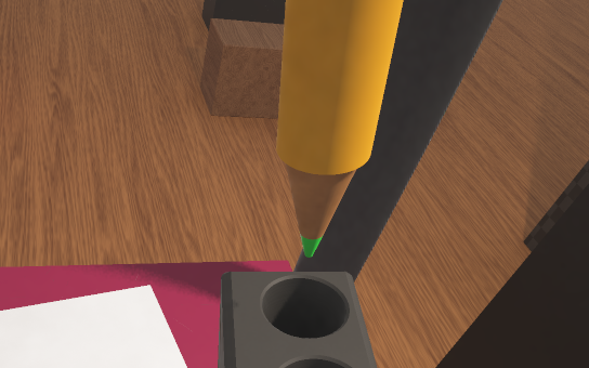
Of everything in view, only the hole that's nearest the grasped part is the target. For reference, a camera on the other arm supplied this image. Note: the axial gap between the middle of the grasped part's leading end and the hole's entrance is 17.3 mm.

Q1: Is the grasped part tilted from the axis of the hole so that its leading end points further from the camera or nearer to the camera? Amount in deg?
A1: 2° further
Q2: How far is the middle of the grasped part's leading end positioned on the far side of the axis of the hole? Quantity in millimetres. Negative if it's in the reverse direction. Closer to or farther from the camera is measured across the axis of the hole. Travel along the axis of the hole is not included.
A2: -2.2
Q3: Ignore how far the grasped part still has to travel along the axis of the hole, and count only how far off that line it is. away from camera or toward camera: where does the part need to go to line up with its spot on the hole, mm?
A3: away from camera, 2.2 mm
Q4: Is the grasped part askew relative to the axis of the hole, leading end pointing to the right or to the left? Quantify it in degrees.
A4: 2° right
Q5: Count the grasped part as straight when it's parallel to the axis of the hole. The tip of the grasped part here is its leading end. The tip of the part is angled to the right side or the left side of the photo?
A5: It is angled to the right side.
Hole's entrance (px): (304, 304)
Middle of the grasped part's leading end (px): (308, 254)
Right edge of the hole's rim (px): (346, 312)
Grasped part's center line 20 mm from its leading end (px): (319, 174)
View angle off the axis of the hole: 45°
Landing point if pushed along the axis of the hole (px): (297, 310)
